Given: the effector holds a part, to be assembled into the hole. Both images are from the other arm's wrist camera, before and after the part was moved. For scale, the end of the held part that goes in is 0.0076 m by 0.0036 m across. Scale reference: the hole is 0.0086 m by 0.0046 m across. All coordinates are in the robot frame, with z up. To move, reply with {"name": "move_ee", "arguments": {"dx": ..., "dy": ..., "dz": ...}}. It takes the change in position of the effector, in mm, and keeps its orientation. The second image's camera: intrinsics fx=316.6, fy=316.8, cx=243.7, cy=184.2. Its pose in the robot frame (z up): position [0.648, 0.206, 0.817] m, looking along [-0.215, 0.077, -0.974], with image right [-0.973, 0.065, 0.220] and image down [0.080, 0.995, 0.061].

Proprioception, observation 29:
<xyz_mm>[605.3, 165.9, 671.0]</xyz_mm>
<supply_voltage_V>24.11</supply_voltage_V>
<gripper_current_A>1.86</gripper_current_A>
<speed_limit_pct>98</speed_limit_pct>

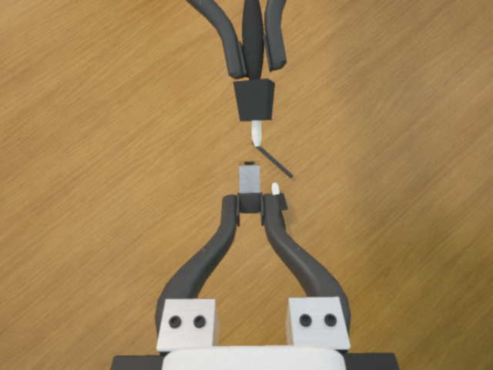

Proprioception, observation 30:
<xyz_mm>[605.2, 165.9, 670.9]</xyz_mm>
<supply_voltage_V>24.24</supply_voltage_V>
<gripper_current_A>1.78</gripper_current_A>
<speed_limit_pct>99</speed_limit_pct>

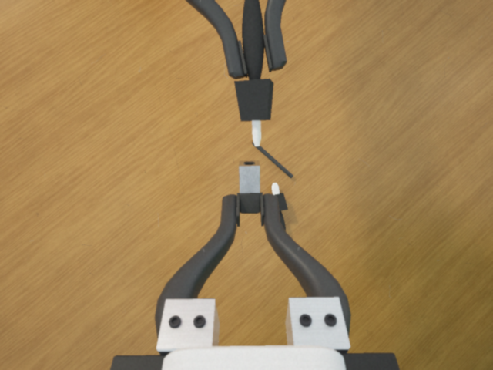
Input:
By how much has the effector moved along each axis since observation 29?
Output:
[-0.1, 0.0, -0.1]
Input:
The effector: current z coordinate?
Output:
670.9 mm
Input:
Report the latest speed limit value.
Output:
99%
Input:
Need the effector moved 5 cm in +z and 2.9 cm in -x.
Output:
{"name": "move_ee", "arguments": {"dx": -29.0, "dy": 0.0, "dz": 50.0}}
